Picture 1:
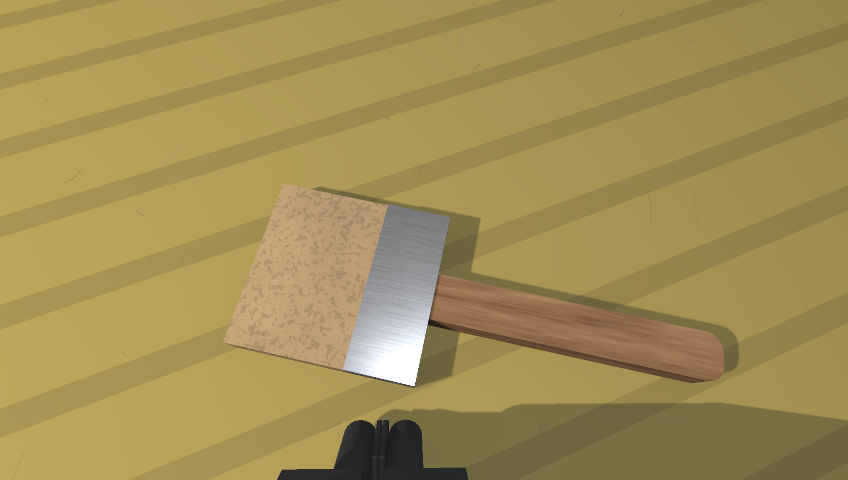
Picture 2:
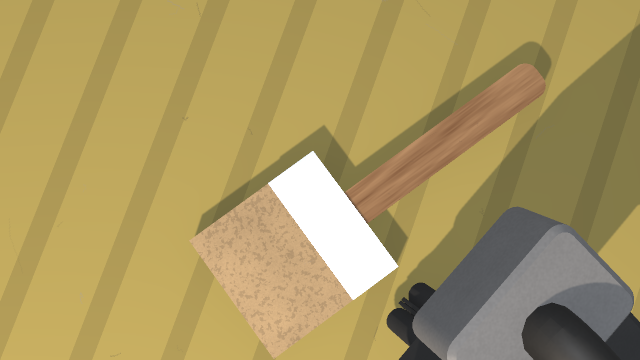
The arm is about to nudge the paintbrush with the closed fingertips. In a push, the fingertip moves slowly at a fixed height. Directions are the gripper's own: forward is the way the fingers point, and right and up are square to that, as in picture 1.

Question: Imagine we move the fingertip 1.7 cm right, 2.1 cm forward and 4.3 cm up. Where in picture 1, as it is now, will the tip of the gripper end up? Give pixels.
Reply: [430, 315]

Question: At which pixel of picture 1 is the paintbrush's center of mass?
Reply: [419, 296]

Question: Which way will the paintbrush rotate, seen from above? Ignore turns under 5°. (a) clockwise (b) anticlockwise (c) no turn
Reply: b

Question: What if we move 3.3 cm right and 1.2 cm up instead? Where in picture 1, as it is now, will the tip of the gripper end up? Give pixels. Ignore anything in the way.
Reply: [479, 419]
